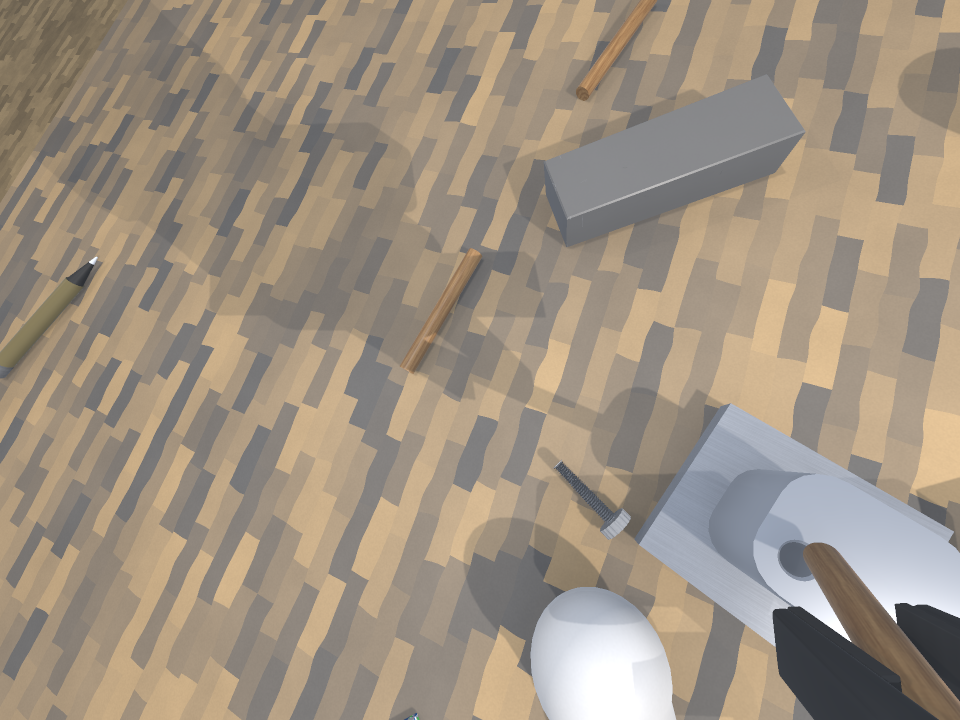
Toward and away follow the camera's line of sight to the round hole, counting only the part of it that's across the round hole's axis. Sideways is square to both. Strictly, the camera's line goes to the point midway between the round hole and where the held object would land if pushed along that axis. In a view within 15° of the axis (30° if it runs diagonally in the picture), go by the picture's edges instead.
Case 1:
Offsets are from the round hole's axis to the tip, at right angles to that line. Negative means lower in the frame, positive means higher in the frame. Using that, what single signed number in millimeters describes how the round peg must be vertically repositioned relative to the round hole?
-3 mm
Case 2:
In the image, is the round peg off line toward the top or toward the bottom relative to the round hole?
Toward the top
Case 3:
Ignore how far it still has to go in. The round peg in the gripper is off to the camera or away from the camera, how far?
Away from the camera, 2 mm.
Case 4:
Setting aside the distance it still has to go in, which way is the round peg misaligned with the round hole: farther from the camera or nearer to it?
Farther
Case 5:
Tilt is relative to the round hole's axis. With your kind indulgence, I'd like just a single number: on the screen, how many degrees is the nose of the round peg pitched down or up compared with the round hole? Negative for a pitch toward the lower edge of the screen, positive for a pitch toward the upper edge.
+16°
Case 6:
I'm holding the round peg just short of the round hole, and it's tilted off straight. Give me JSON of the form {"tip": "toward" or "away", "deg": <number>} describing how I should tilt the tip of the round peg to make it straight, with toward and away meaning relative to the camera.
{"tip": "toward", "deg": 14}
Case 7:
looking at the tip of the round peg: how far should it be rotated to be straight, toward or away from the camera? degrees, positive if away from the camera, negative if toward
-14°
